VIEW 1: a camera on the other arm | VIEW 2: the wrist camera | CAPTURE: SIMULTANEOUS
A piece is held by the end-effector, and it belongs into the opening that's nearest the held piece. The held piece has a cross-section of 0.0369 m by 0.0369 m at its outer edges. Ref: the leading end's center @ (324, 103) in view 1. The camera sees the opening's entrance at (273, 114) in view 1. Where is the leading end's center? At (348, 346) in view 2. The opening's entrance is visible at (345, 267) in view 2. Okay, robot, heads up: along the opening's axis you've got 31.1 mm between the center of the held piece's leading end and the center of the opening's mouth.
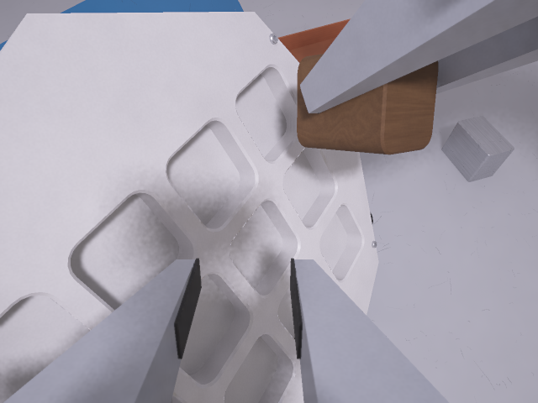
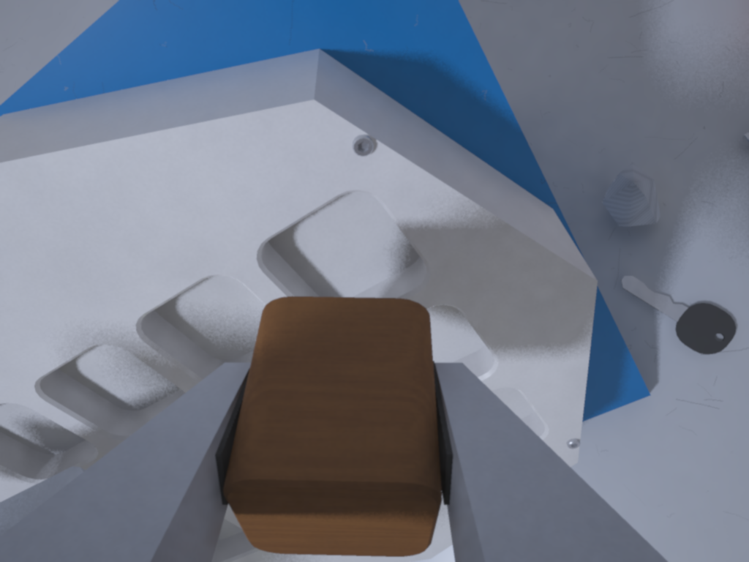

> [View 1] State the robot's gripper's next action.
Tilt the piece's rear end 7.9° toward the top of the picture and 5.4° away from the viewer, pivoting on its leading end. Roll it 32.7° anticlockwise, as seen from its rear end. Then guide it straight in.
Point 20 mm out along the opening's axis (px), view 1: (304, 107)
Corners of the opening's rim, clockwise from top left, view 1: (231, 101), (275, 60), (307, 124), (271, 167)
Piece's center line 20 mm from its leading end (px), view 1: (363, 102)
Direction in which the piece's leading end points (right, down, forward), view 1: [-0.66, -0.17, 0.73]
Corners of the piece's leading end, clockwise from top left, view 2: (262, 295), (428, 298), (418, 387), (283, 384)
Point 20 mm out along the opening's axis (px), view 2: (346, 314)
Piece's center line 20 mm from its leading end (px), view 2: (342, 423)
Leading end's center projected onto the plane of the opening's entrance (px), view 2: (346, 267)
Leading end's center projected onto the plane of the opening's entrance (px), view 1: (273, 114)
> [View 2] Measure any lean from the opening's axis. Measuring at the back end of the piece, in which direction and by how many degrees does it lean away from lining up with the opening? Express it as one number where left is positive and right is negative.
+4.1°
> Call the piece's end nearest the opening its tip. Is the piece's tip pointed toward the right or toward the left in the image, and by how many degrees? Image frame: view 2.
Toward the right, 4.1°
